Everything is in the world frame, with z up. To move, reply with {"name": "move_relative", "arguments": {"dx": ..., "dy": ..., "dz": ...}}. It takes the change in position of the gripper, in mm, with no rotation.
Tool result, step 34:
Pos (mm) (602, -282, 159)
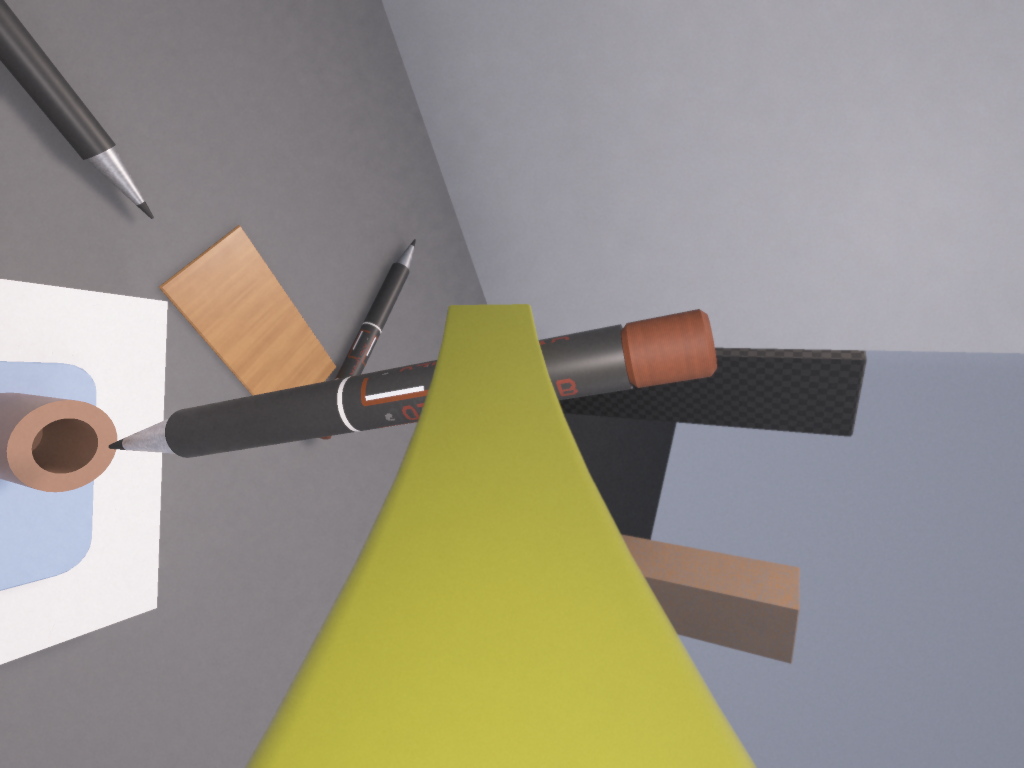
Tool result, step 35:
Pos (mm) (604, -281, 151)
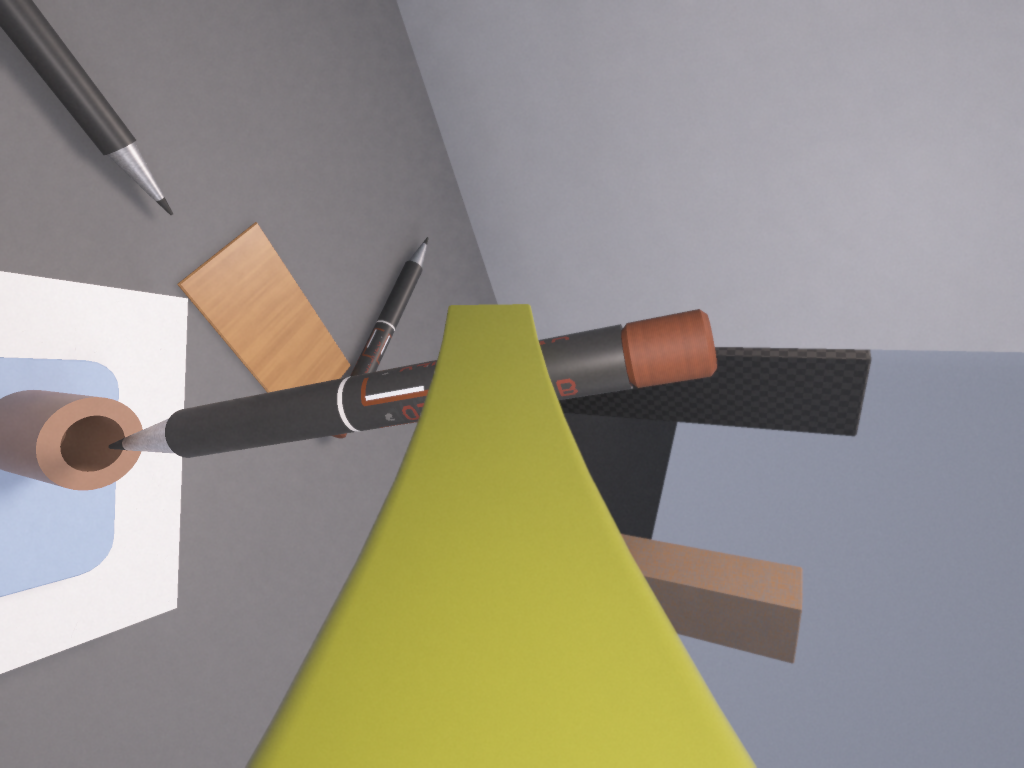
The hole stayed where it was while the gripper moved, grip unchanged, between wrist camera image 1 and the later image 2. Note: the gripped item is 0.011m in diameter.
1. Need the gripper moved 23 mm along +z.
{"name": "move_relative", "arguments": {"dx": 0, "dy": 0, "dz": 23}}
